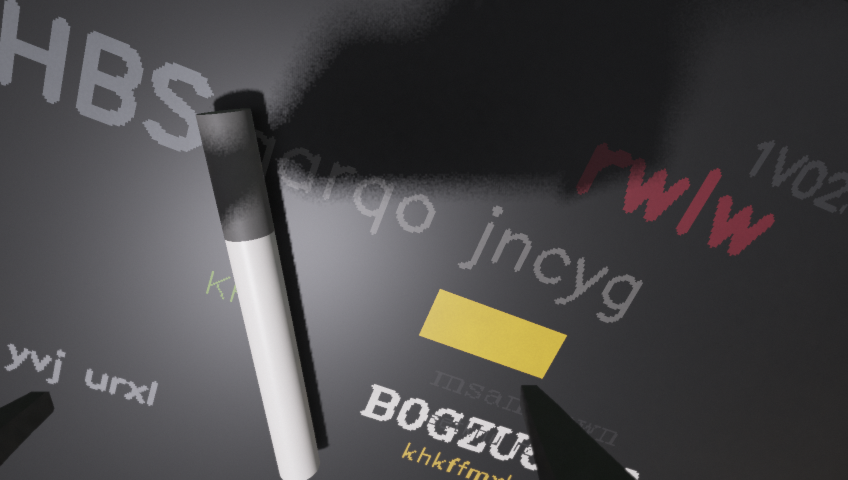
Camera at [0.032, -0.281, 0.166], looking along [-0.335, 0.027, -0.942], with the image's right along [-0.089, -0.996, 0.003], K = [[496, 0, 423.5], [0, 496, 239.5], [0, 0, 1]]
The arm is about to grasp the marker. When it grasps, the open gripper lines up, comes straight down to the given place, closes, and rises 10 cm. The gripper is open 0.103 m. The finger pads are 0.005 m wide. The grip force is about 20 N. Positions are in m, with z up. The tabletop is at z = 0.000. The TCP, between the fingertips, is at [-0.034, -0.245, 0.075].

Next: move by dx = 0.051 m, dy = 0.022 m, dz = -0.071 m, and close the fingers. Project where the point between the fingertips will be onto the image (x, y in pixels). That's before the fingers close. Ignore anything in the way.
[246, 130]

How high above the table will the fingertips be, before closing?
0.004 m

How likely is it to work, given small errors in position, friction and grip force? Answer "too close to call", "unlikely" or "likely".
likely

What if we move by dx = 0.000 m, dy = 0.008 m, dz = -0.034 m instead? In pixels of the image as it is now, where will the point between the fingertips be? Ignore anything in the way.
[287, 323]

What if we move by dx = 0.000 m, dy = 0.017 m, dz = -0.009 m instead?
[223, 379]

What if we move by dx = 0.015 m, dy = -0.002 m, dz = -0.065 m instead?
[334, 236]

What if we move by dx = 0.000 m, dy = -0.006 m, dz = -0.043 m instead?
[341, 305]
